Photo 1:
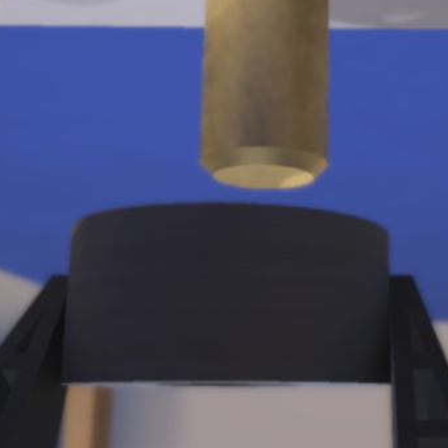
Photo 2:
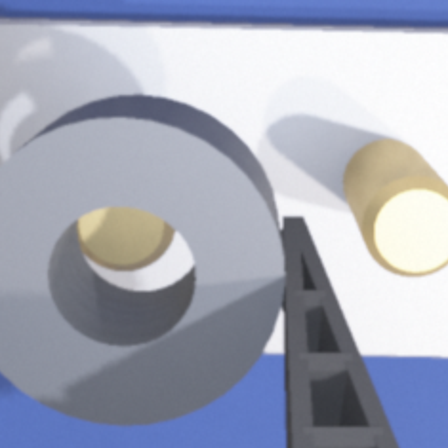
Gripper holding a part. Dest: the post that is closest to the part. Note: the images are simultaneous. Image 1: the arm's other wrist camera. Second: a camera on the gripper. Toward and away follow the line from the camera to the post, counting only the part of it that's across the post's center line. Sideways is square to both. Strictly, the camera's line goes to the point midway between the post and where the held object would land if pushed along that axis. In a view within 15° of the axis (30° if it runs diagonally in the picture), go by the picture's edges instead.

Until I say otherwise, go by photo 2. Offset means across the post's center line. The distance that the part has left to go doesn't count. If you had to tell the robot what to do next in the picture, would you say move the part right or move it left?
I'd say move it left.
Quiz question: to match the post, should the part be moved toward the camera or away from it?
Away from it
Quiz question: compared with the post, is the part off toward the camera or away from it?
Toward it
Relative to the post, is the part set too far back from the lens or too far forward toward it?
Too far forward toward the lens, 3 mm.
